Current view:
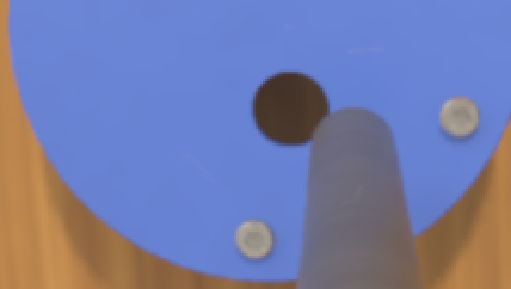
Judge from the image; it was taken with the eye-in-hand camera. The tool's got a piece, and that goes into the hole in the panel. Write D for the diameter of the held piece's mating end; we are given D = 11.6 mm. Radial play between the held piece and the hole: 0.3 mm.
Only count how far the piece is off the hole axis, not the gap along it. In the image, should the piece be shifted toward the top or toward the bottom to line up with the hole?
Toward the top

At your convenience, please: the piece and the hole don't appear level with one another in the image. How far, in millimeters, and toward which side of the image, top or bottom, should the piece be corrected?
Toward the top, 2.4 mm

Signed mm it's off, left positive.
-9.8 mm

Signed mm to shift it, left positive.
9.8 mm

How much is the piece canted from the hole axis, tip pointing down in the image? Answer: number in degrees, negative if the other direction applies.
-6

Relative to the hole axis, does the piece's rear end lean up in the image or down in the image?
Down

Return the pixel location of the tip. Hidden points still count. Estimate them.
x=353, y=148

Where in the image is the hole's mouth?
x=290, y=110

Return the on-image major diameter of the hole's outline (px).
78 px

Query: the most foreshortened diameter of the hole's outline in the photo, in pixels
77 px

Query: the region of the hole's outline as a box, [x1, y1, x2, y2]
[251, 71, 329, 148]

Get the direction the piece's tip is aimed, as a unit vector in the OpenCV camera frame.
[-0.01, -0.20, 0.98]

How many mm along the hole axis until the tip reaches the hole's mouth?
Unclear from nearly end-on: about 13 to 29 mm. A look from the side would settle it.

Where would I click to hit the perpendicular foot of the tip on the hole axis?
x=281, y=130

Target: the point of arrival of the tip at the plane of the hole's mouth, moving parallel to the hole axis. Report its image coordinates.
x=354, y=125

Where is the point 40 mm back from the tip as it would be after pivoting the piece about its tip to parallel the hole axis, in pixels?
x=350, y=229

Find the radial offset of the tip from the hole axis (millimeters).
10.1 mm
